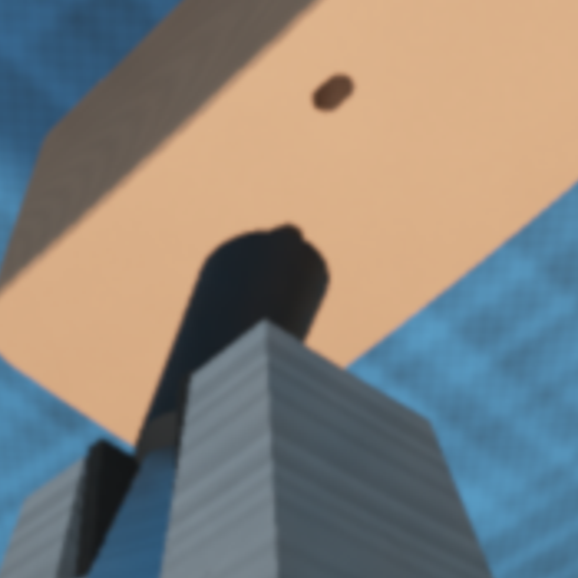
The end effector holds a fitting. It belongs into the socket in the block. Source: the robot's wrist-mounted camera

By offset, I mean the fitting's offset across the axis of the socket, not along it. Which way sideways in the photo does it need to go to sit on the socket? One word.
right

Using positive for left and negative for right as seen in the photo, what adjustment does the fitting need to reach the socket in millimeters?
-4 mm

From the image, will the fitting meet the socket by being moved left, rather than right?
No

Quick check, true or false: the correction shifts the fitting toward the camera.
True

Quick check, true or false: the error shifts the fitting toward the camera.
False

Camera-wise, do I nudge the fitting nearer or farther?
nearer

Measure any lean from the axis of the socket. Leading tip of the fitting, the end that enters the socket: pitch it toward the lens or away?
Toward the lens

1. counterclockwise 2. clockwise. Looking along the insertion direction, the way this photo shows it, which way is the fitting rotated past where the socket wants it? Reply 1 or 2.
2

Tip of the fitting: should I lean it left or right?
Left.

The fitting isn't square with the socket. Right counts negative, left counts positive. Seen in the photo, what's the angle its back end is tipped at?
9°

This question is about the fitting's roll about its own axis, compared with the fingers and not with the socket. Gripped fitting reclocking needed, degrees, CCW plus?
+17°

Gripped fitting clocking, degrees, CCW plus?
-17°

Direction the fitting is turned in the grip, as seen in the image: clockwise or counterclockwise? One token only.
clockwise
